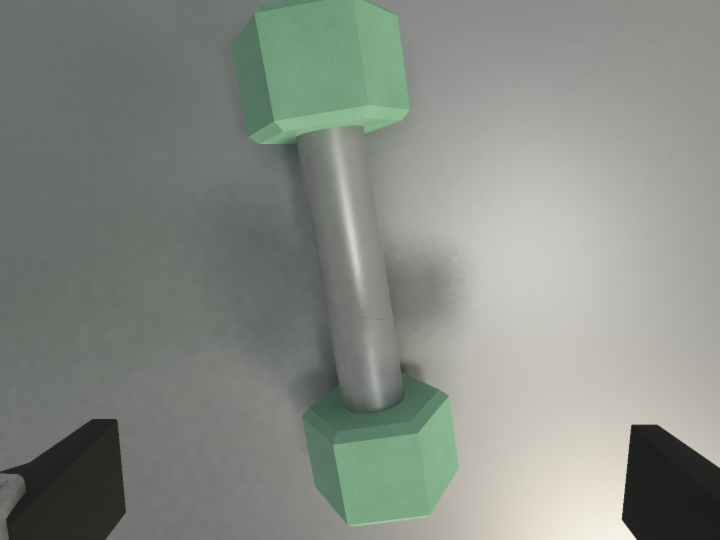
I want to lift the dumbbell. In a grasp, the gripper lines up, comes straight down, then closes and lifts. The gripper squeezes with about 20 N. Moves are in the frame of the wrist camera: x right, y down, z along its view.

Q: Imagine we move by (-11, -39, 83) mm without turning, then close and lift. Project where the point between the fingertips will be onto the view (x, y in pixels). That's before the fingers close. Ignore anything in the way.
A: (338, 275)

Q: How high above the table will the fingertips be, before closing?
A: 20 mm

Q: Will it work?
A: Yes.

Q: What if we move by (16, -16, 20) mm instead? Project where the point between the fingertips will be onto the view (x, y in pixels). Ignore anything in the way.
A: (433, 372)

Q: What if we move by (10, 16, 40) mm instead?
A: (402, 469)
